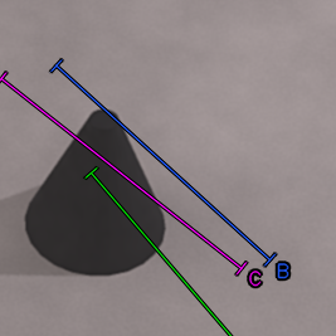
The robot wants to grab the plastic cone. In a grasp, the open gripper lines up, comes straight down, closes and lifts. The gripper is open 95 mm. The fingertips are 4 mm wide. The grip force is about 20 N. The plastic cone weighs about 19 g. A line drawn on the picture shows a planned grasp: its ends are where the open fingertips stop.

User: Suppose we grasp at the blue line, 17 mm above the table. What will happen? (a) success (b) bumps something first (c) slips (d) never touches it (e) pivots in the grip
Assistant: d
